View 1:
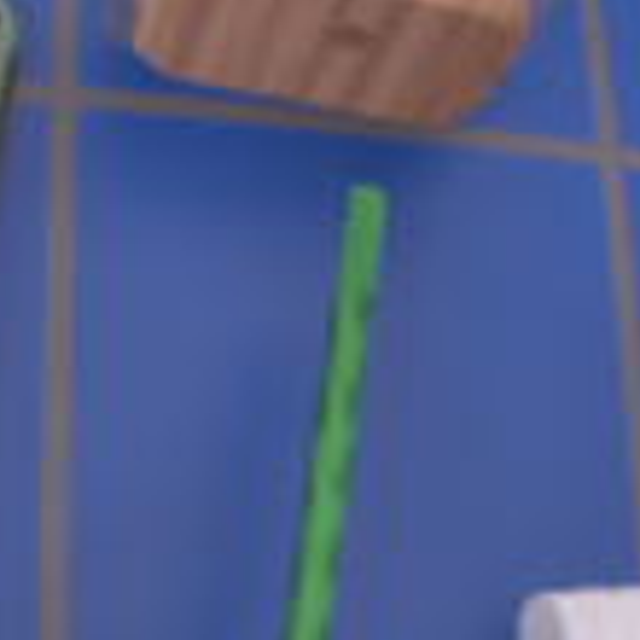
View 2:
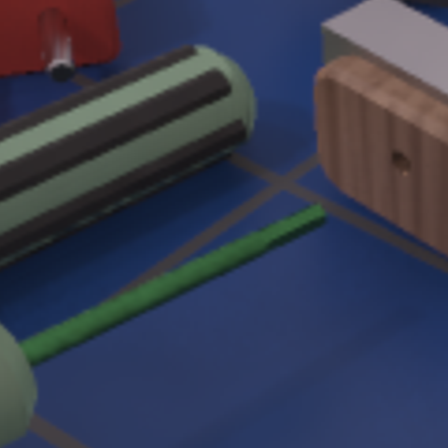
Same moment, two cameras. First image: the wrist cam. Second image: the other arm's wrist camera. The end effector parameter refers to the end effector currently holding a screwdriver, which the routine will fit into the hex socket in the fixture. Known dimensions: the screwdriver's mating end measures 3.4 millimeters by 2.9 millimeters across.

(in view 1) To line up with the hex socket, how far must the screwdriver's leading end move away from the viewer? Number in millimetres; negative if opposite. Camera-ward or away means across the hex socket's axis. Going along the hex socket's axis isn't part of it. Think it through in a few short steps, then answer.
View 1: leading end at (366, 194), hex socket at (349, 38)
View 2: leading end at (320, 213), hex socket at (401, 163)
Let g be the gap along the axis, d the offset away from view 1's camera, and s the offset to the right in view 1
s ≈ 2.2 mm
In view 1 it looks 13.4 mm out along the axis: 0.82 g + 0.57 d = 13.4
In view 2 it looks 0.1 mm across the axis (down is positive): 0.85 d + 0.53 s = 0.1
Solving: g = 17.2 mm, d = -1.3 mm
So: 1.3
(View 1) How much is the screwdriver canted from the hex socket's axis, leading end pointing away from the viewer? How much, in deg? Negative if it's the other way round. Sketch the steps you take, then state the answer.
If it were straight, the screwdriver would be seen about 60° from end-on
It's seen about 57° from end-on
Its tail end leans 60 - 57 = 3° toward the viewer, so its leading end points away from the viewer
So: 3
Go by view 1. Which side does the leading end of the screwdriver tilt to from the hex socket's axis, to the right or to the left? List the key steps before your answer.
Leading end at (366, 194)
30 mm back along its center line: (323, 510)
If it were straight, that would be at (349, 521)
The difference has a component of 26.6 px to the left
At about 12.54 px/mm, that's 26.6 / 12.54 = 2.1 mm
Its tail end leans asin(2.1 / 30) = 4° that way, so its leading end points to the right
So: right
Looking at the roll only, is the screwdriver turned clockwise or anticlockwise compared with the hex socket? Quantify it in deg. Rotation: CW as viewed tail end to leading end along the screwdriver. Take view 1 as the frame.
Unclear from this view: somewhere between 14° clockwise and 27° anticlockwise. I'd look again from closer, or from another side.
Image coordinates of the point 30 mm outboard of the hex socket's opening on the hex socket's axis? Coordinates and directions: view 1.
(332, 332)
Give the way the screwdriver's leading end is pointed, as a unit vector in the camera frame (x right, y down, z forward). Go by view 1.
[0.15, -0.92, 0.36]
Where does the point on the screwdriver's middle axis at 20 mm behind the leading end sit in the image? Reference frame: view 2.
(195, 273)
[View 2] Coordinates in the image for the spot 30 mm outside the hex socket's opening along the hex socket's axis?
(239, 262)
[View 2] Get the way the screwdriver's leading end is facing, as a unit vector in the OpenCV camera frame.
[0.69, -0.41, 0.60]
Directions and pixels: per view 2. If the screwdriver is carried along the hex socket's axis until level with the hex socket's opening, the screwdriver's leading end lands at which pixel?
(410, 158)
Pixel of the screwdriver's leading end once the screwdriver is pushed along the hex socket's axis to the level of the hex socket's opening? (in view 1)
(374, 32)
